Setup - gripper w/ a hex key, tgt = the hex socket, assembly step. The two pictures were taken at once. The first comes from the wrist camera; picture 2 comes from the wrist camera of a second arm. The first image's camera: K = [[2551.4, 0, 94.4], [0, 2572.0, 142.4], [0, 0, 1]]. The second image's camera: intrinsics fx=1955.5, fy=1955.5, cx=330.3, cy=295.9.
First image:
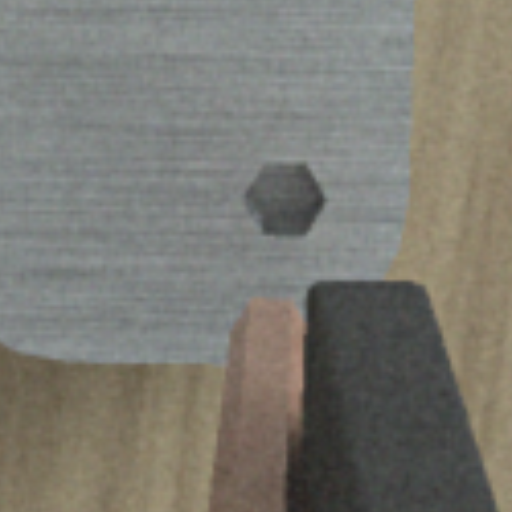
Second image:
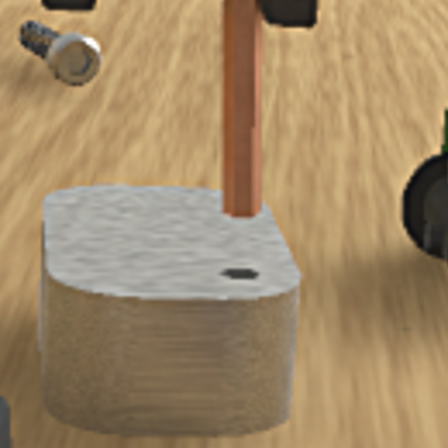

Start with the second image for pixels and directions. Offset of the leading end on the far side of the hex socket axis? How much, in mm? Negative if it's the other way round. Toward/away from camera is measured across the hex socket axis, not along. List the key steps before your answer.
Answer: Leading end at [241, 214], hex socket at [240, 273]
Gap along the axis ≈ 10.3 mm
Pushed straight in, it lands at [237, 287]
Its miss has a component of 14.4 px closer to the camera
Scale that way ≈ 2.14 px/mm
Offset = 14.4 / 2.14 = 6.7 mm
So: -6.7
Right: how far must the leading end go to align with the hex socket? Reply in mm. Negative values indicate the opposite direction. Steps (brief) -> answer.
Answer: Leading end at [241, 214], hex socket at [240, 273]
Gap along the axis ≈ 10.3 mm
Pushed straight in, it lands at [237, 287]
Its miss has a component of 2.3 px left
Scale that way ≈ 7.33 px/mm
Offset = 2.3 / 7.33 = 0.3 mm
So: +0.3
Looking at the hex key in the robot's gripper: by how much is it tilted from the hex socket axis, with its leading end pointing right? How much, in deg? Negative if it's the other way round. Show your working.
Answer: Leading end at [241, 214]
20 mm back along its center line: [242, 66]
If it were straight, that would be at [250, 66]
The difference has a component of 7.6 px left
At about 7.68 px/mm, that's 7.6 / 7.68 = 1.0 mm
Its back end leans asin(1.0 / 20) = 3° that way, so its leading end points right
So: +3
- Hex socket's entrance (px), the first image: [284, 200]
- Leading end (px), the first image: [270, 331]
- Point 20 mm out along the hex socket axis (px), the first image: [297, 265]
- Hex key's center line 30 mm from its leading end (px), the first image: [261, 468]
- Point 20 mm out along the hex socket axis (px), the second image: [248, 132]
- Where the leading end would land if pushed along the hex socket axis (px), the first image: [265, 294]
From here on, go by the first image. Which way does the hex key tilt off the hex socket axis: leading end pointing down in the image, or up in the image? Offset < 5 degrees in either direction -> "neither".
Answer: neither
